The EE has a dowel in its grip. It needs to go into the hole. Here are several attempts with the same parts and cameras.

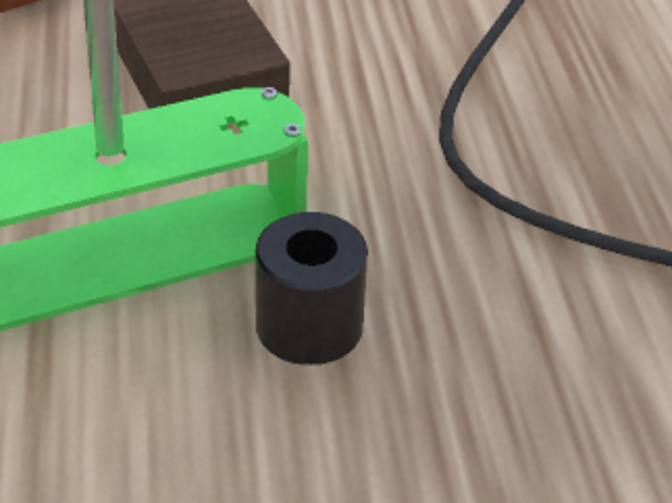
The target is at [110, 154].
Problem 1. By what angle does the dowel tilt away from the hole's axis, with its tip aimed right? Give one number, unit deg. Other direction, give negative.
0.0

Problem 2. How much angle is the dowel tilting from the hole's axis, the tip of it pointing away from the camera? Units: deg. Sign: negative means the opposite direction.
0.0

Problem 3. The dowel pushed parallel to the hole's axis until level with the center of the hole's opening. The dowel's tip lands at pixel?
[110, 154]

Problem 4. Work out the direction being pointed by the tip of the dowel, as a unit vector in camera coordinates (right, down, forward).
[-0.03, 0.81, 0.58]

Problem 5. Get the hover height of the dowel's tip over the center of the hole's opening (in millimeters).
2.3

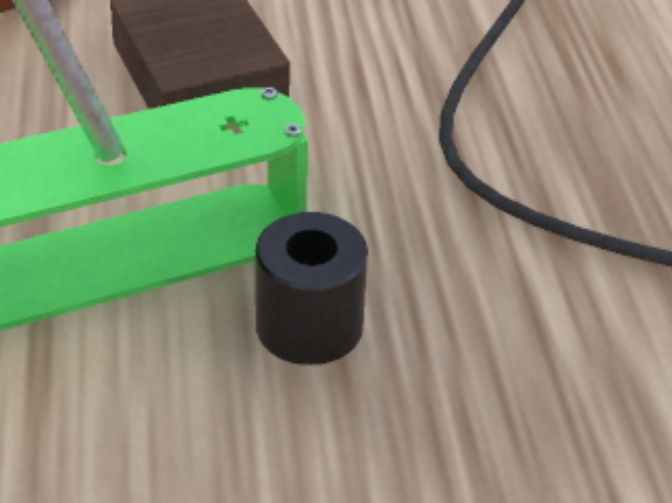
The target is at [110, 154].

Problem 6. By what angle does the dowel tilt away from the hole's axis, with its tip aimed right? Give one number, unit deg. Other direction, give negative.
18.0

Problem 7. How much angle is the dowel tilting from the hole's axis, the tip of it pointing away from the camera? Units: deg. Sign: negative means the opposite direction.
1.6

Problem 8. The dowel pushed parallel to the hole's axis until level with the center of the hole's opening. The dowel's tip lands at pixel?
[111, 161]

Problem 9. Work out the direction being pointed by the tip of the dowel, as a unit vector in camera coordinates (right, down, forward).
[0.27, 0.73, 0.63]

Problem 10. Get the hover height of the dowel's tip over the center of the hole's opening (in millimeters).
3.0

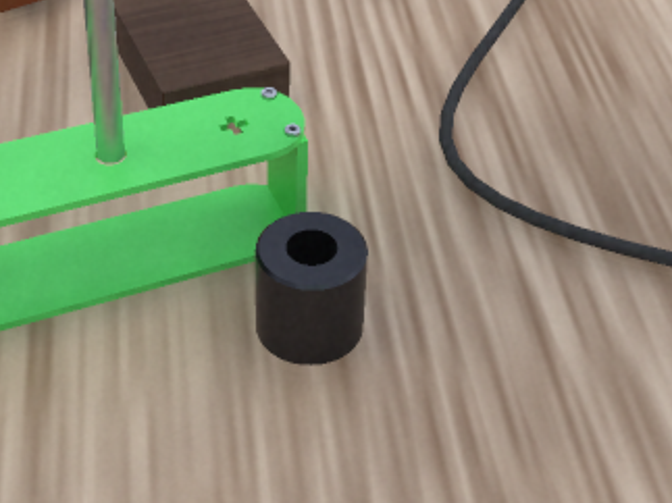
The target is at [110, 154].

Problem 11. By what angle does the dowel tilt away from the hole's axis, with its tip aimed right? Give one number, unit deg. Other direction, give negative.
0.1

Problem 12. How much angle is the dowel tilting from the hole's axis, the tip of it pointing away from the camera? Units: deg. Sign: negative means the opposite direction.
0.1

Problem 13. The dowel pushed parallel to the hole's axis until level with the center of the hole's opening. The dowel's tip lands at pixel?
[111, 154]

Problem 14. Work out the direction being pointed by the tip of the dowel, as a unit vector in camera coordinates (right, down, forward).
[-0.03, 0.81, 0.59]

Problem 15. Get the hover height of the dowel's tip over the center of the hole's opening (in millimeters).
0.2

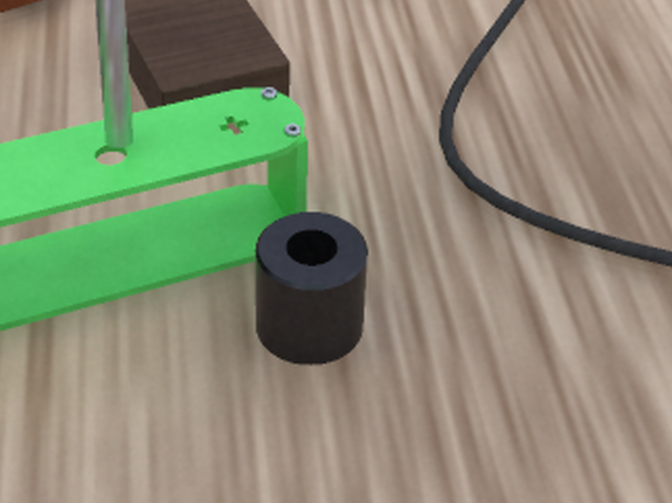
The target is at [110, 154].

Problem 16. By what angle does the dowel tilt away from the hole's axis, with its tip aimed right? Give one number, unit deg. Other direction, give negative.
-0.4

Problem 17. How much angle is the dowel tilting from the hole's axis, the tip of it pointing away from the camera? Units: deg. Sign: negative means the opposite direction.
-7.4

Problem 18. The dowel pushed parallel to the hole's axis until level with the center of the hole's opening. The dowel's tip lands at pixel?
[119, 146]

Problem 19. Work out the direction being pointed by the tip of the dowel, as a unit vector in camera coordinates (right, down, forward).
[-0.01, 0.88, 0.48]

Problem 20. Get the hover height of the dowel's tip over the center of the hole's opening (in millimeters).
1.9

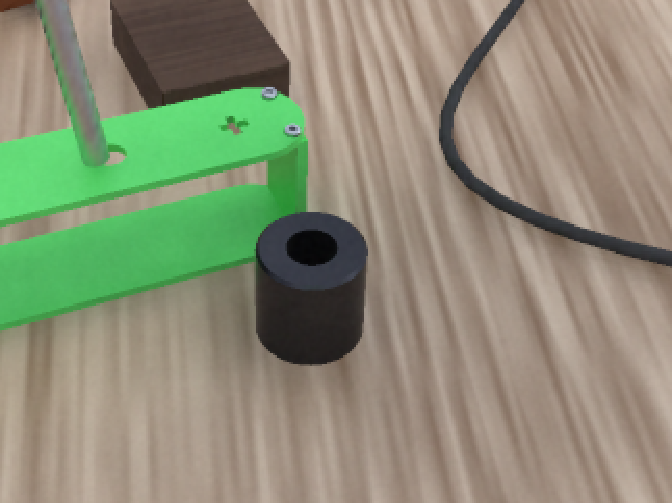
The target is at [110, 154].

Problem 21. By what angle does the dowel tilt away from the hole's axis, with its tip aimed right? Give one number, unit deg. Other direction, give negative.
8.8

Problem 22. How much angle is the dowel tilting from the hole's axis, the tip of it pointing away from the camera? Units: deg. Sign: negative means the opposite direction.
-2.4

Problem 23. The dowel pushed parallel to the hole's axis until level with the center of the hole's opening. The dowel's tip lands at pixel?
[97, 164]

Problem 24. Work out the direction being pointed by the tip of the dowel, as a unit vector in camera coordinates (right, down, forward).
[0.13, 0.81, 0.57]

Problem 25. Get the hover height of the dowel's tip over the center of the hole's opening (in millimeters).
2.2

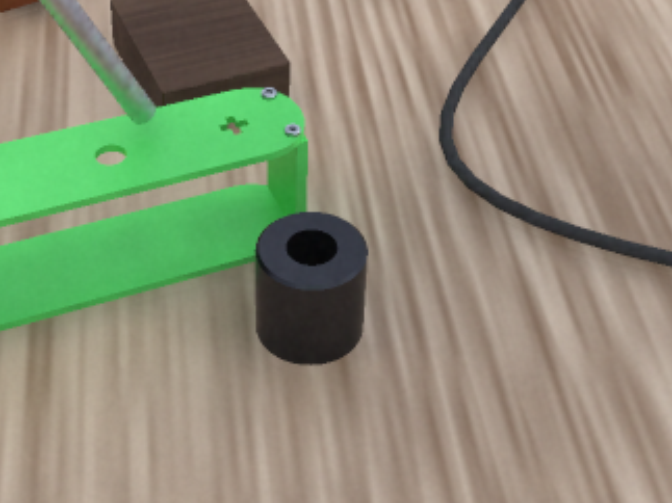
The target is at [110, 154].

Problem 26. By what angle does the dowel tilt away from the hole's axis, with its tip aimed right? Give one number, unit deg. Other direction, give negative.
24.0

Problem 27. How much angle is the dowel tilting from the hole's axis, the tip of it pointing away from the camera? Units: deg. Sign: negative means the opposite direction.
9.4

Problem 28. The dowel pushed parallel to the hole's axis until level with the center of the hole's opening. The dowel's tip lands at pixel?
[144, 127]

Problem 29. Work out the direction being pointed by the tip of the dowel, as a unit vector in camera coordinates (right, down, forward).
[0.35, 0.62, 0.71]

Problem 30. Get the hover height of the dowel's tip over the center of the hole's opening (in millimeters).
4.6

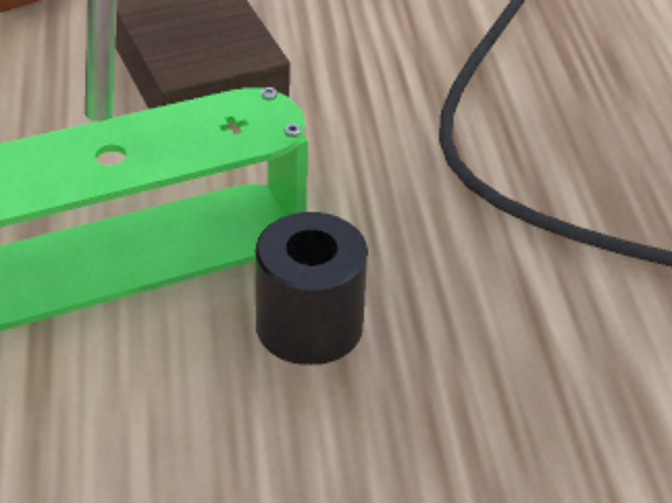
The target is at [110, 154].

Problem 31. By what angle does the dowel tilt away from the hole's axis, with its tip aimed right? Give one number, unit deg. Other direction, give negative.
-5.1

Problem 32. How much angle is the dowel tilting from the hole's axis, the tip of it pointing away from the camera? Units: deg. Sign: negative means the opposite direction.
-0.1

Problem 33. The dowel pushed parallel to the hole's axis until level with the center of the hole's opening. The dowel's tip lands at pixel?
[102, 151]

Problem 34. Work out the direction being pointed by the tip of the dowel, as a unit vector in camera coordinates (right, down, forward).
[-0.12, 0.82, 0.57]

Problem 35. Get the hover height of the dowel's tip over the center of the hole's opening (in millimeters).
12.0

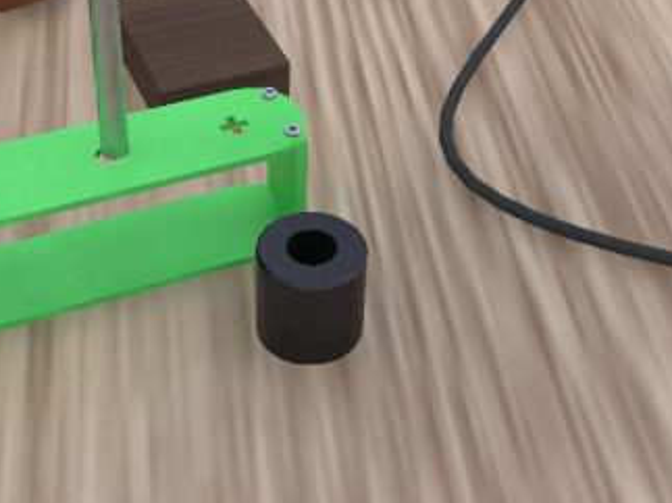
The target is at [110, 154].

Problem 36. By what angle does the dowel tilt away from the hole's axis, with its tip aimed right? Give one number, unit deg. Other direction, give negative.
0.0

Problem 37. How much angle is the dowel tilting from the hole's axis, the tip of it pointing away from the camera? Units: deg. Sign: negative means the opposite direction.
0.0

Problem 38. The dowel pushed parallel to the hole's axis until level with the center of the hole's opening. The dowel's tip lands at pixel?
[114, 151]

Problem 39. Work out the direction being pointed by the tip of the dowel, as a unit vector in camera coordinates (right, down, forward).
[-0.03, 0.81, 0.59]

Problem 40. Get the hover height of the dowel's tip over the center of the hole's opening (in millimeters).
0.2
